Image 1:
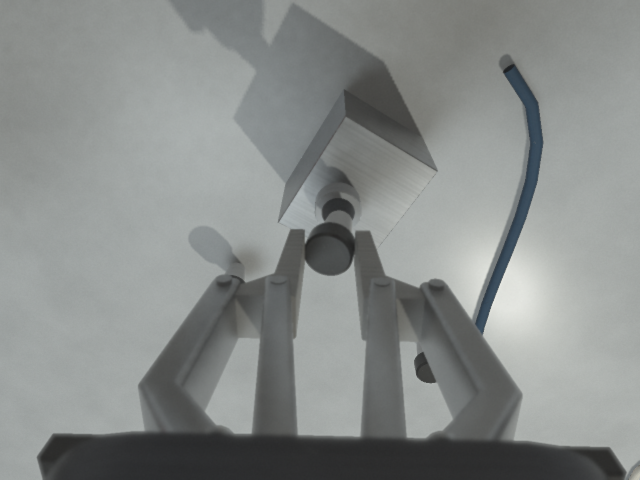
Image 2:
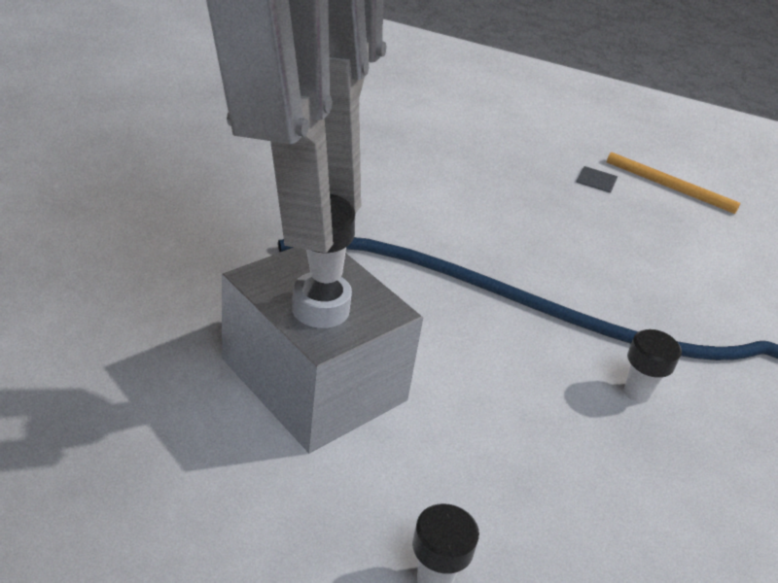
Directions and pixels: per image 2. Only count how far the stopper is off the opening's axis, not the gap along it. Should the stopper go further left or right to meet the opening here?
left
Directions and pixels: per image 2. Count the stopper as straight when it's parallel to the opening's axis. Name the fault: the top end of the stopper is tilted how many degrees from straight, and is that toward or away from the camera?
9 degrees toward the camera
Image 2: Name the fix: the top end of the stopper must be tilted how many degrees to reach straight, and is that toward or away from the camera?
9 degrees away from the camera
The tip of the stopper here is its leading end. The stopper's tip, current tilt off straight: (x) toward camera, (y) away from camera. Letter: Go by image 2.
y
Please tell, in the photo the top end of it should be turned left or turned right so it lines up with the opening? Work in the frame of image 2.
right
